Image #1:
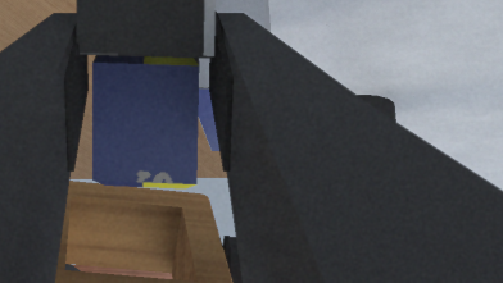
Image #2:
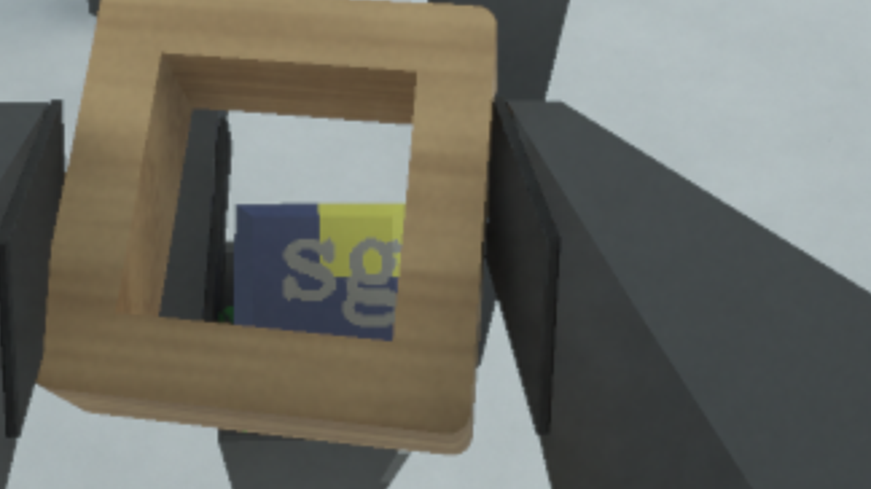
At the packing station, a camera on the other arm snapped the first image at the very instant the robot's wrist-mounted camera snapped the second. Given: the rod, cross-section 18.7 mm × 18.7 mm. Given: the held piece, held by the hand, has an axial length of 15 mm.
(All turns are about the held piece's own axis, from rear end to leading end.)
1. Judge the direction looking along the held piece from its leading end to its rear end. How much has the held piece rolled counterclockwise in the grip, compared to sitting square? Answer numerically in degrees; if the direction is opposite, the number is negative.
+8

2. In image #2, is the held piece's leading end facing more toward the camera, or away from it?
away

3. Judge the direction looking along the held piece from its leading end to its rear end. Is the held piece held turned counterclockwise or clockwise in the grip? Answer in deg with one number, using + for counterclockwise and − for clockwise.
+8
